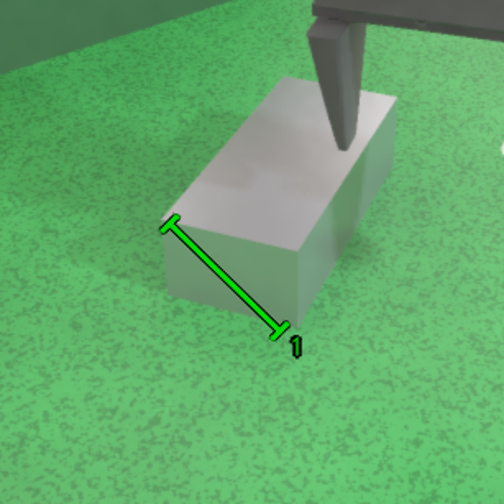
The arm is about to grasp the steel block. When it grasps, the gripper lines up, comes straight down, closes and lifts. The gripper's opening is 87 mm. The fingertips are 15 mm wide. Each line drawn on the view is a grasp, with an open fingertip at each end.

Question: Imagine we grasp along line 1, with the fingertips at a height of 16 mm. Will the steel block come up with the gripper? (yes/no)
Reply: no
